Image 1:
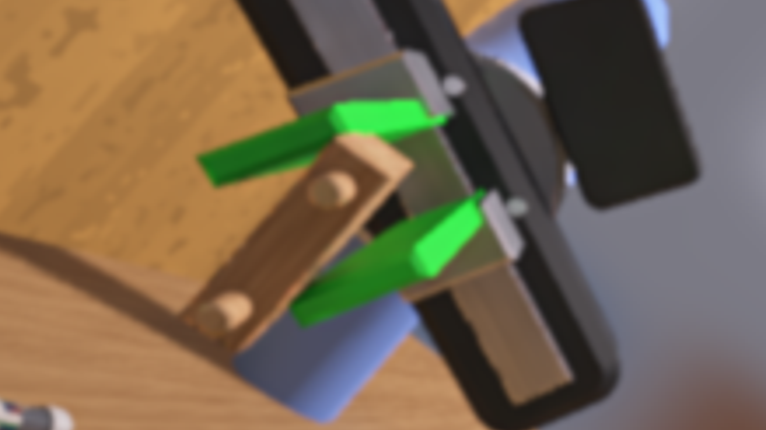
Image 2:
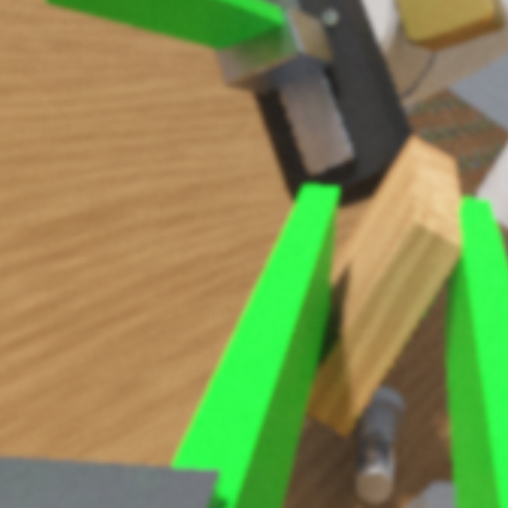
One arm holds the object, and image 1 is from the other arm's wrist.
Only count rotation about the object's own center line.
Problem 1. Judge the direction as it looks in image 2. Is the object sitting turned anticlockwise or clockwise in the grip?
Clockwise
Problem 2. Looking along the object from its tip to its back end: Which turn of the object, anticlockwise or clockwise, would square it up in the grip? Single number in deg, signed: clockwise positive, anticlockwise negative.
+26
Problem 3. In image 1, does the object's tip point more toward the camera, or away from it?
Toward
